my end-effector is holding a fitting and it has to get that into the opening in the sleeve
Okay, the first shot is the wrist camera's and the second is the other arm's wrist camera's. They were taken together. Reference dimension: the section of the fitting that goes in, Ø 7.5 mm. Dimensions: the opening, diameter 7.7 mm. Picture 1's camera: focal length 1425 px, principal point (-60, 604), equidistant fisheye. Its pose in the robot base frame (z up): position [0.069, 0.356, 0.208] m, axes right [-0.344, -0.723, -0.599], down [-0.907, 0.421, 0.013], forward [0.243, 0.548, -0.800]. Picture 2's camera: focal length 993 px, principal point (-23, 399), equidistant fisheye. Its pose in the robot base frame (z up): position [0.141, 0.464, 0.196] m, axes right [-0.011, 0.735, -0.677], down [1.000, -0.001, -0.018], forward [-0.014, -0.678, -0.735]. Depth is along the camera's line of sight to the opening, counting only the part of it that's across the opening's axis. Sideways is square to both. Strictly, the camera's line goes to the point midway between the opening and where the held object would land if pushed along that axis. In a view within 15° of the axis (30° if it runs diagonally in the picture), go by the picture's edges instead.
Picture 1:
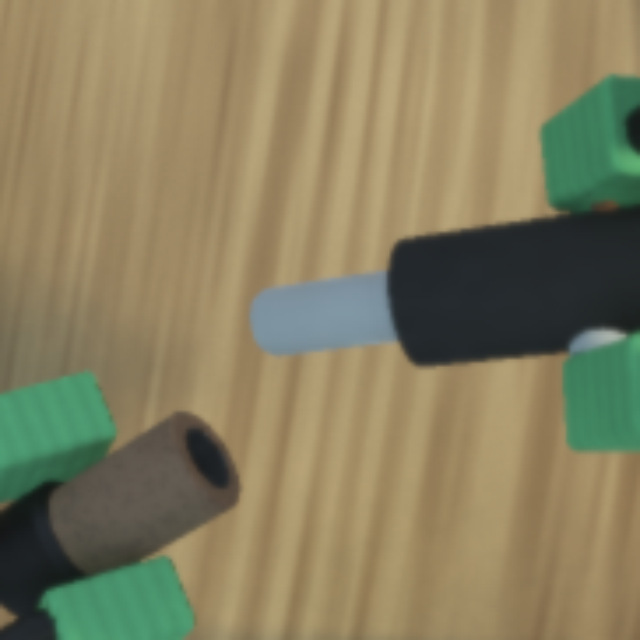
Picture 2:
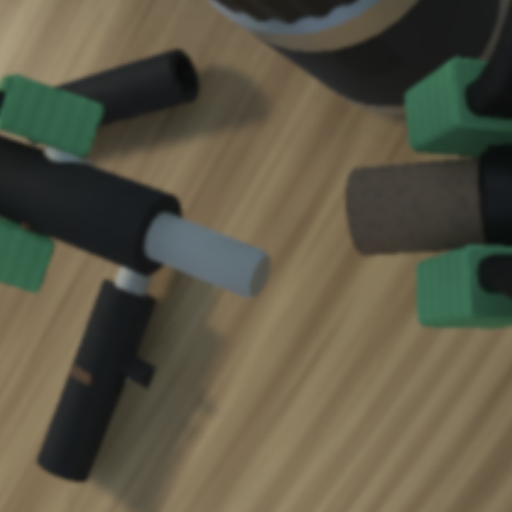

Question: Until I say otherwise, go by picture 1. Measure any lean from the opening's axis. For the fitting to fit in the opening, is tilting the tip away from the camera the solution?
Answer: No
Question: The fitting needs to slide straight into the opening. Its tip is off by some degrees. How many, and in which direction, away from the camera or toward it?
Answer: 11 degrees, away from the camera.
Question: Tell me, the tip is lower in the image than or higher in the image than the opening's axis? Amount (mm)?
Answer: 9.2 mm higher
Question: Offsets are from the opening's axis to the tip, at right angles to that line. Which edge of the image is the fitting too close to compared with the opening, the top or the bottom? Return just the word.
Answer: top
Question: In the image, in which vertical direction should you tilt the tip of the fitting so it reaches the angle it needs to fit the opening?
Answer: Down
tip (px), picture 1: (265, 323)
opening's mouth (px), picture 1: (207, 457)
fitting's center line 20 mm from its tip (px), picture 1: (433, 300)
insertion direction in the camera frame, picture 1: [-0.68, 0.42, 0.61]
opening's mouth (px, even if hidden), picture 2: (357, 212)
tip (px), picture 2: (260, 276)
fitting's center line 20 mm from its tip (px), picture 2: (147, 231)
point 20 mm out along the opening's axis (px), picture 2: (231, 222)
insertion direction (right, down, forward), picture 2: [0.78, 0.00, -0.62]
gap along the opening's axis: 14.4 mm
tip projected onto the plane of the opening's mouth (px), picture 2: (354, 271)
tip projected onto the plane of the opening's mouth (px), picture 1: (165, 388)
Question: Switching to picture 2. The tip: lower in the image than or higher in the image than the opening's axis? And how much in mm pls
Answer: 8.2 mm lower
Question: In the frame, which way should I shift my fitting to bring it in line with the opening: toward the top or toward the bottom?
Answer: top
